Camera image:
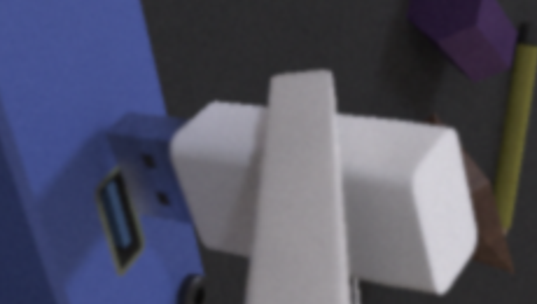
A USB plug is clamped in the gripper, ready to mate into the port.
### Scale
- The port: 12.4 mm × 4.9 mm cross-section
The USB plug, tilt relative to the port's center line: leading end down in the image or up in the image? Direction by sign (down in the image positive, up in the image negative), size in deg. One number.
1
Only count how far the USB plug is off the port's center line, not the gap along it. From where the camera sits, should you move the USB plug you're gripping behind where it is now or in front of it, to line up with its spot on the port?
Behind
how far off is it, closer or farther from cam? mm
closer, 4 mm
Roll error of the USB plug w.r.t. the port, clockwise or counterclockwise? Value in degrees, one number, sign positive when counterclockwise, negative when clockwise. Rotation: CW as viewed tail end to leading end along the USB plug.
0
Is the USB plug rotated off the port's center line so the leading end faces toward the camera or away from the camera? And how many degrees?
Away, 10 deg
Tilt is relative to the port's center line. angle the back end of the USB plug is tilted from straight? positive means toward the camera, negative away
+10°
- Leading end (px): (132, 163)
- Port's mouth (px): (120, 220)
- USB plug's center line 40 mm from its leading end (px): (428, 209)
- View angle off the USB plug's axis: 46 deg
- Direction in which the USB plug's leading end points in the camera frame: [-0.83, -0.10, 0.55]
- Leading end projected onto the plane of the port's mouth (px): (115, 160)
